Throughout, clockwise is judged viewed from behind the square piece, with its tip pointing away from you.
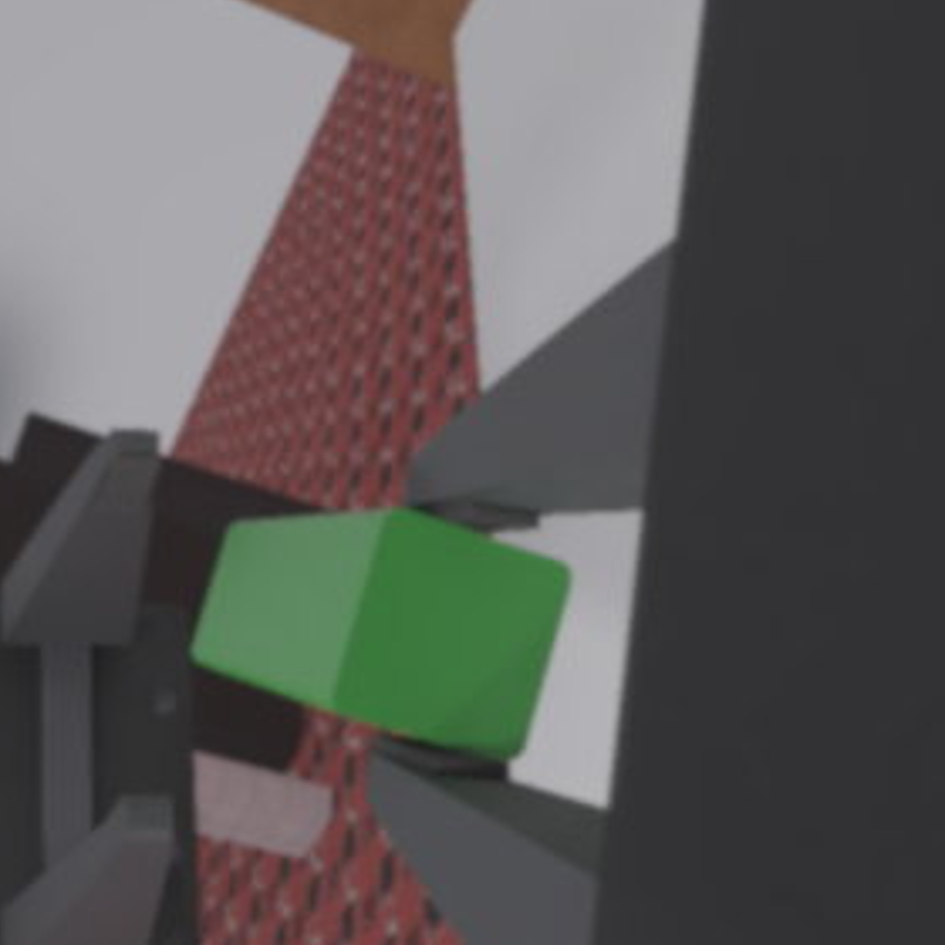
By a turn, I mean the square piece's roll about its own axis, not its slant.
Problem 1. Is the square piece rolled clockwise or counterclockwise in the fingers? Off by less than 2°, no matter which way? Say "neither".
clockwise
